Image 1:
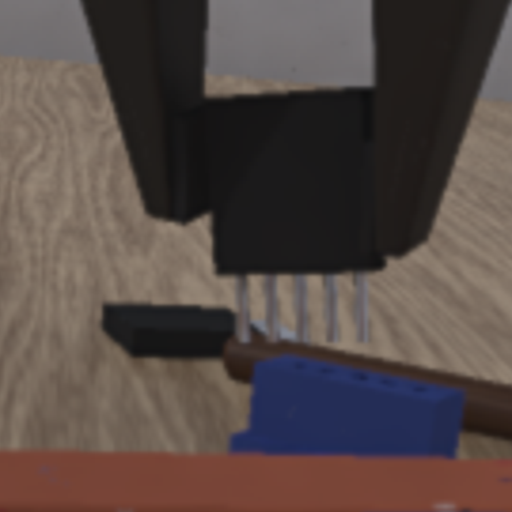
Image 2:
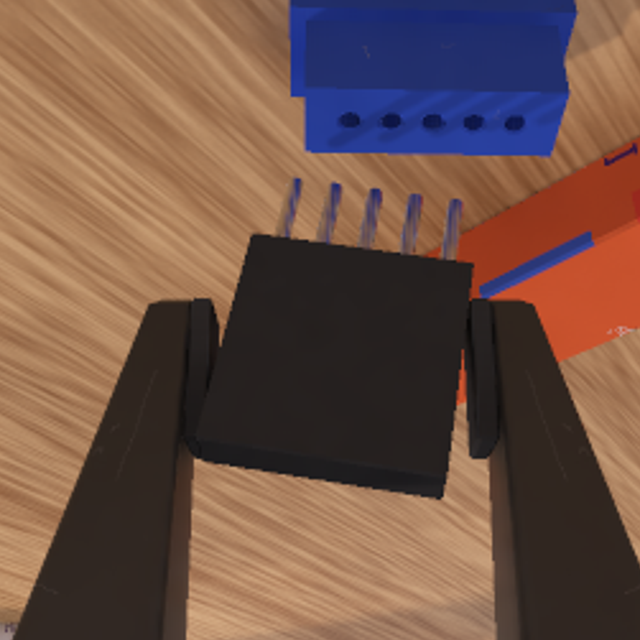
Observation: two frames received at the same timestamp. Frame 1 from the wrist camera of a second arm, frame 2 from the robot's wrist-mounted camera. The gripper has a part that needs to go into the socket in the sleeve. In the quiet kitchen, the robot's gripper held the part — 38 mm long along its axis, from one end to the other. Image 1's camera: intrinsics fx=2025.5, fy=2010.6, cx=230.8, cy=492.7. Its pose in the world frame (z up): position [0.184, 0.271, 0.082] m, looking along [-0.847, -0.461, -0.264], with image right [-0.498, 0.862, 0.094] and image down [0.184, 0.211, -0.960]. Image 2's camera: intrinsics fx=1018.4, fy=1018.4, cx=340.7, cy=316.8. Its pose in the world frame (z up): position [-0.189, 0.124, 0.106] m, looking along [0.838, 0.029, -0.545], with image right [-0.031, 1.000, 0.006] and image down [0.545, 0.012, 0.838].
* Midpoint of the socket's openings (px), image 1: (359, 377)
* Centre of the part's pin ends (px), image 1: (303, 342)
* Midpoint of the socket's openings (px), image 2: (432, 123)
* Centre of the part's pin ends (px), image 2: (375, 193)
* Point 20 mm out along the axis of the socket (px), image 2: (442, 254)
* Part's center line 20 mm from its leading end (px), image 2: (348, 325)
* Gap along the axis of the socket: 5.2 mm
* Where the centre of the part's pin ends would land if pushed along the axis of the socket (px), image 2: (374, 161)
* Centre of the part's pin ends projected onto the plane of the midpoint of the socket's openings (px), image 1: (299, 375)
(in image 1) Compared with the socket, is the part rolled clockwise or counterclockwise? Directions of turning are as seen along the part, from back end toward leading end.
Counterclockwise
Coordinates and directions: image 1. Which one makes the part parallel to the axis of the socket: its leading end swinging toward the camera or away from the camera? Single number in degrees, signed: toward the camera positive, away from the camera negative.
-4
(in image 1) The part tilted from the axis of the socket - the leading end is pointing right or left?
Right
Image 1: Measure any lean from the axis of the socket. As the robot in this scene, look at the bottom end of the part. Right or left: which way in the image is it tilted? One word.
right
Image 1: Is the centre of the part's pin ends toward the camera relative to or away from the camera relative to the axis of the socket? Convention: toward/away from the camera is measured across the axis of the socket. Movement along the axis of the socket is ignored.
Toward
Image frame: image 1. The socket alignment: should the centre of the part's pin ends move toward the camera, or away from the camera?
Away
